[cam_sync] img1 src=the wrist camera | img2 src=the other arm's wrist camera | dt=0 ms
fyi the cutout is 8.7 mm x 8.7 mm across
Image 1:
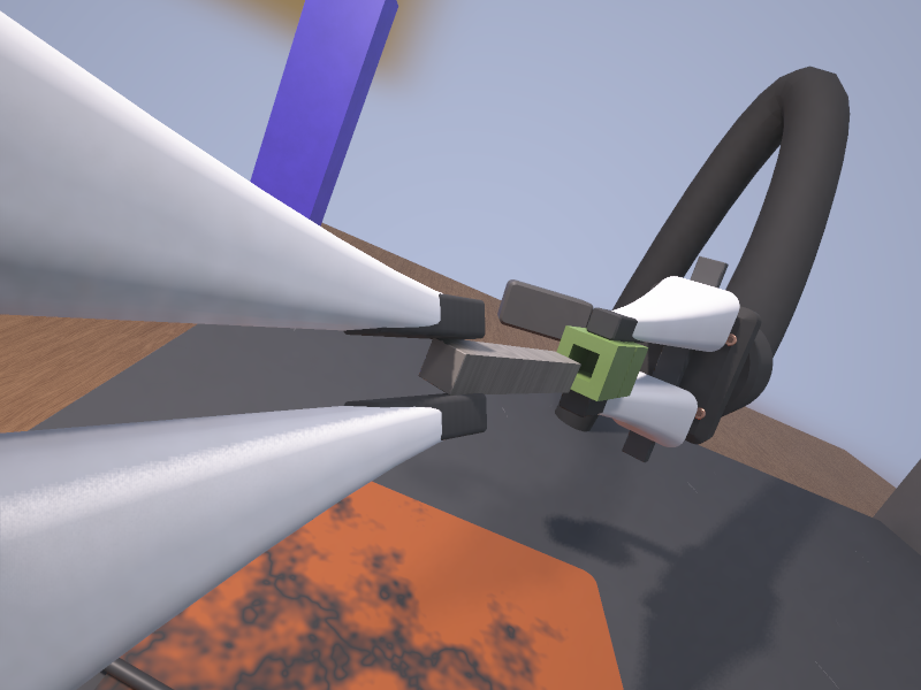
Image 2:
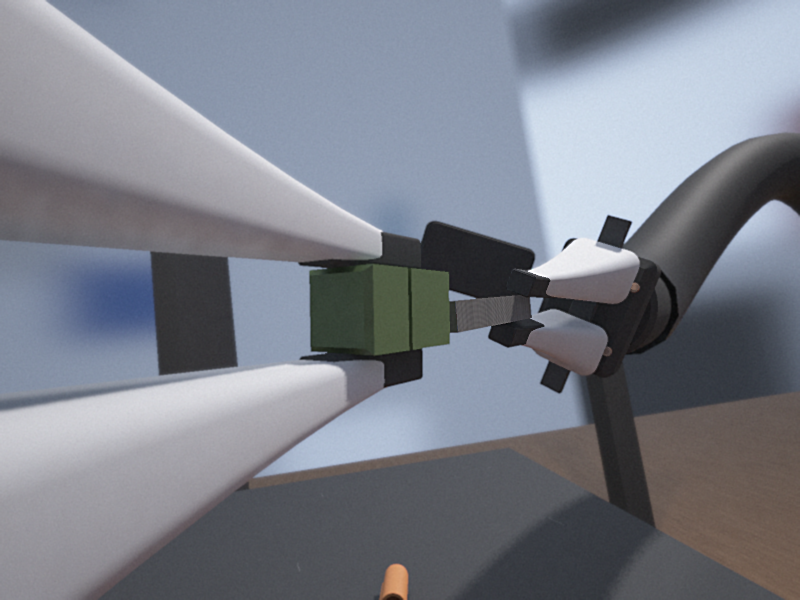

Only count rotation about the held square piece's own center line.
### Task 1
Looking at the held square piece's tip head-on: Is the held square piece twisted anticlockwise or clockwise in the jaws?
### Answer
anticlockwise
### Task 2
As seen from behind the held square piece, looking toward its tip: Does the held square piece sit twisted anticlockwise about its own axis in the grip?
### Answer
no
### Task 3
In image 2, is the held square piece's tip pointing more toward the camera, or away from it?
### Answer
toward
